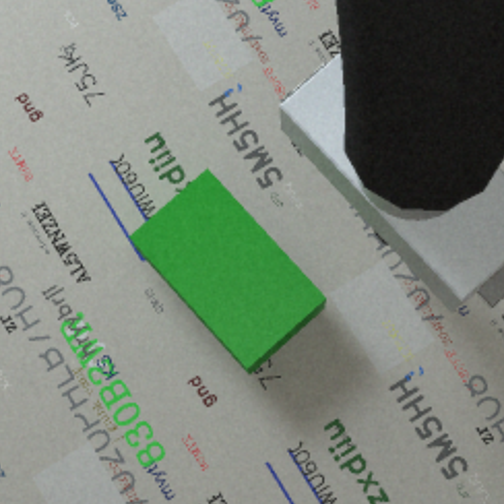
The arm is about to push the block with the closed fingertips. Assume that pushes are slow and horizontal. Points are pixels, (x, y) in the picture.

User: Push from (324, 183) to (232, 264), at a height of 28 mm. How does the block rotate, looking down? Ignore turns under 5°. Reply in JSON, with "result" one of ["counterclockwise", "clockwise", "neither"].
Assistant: {"result": "neither"}
